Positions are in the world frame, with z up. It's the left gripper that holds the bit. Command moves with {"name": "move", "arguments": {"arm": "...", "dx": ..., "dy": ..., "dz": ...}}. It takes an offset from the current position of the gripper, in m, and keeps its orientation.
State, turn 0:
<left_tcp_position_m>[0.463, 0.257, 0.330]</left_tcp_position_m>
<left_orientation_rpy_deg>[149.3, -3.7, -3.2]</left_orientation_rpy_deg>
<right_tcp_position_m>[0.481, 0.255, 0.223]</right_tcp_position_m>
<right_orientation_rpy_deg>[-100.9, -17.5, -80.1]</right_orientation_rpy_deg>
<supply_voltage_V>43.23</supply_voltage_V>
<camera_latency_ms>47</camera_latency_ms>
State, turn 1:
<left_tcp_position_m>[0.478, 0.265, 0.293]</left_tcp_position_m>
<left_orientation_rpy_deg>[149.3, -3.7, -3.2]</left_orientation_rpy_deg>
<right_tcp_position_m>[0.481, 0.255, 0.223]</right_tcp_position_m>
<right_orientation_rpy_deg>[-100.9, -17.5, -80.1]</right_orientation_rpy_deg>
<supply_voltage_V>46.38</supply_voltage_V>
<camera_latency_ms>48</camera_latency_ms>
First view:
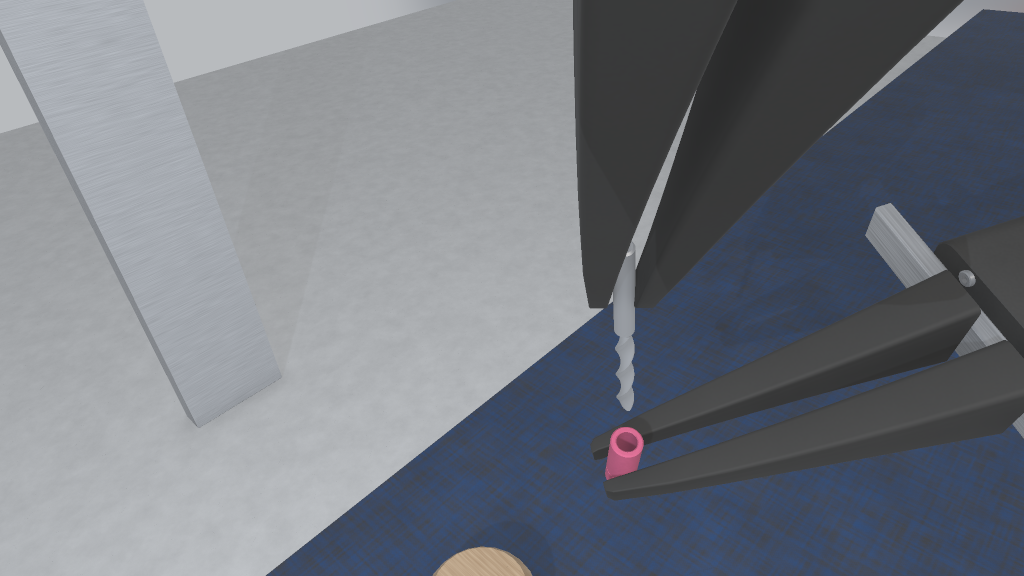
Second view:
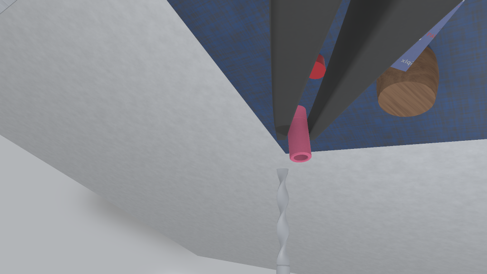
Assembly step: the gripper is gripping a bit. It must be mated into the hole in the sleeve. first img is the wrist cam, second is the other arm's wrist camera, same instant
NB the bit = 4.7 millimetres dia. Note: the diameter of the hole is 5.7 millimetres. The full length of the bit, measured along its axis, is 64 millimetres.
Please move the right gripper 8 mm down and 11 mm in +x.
{"name": "move", "arguments": {"arm": "right", "dx": 0.011, "dy": 0.000, "dz": -0.008}}
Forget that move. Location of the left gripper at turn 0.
[0.463, 0.257, 0.330]
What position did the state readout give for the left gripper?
[0.478, 0.265, 0.293]
